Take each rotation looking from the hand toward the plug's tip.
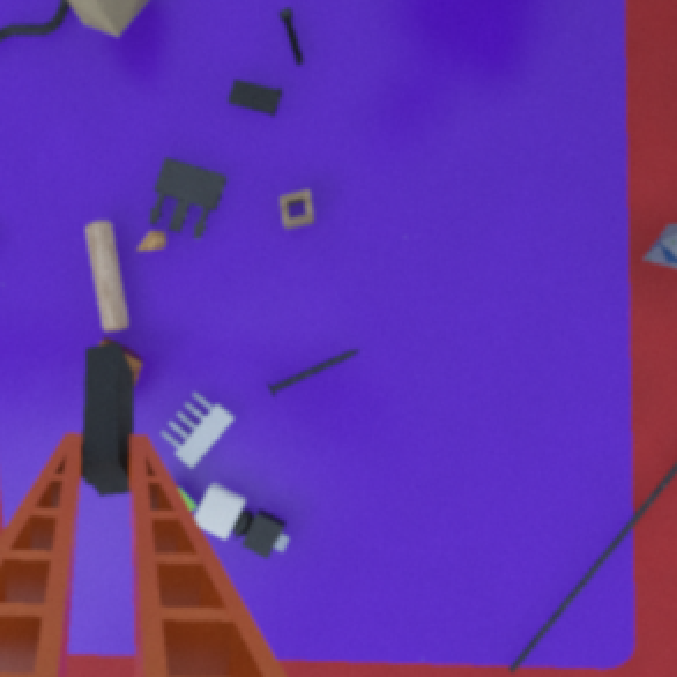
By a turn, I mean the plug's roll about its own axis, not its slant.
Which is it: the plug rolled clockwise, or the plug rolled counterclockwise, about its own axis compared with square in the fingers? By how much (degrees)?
Counterclockwise, 17.6 degrees
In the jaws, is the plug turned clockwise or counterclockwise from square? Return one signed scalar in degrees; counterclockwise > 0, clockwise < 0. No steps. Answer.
+17.6
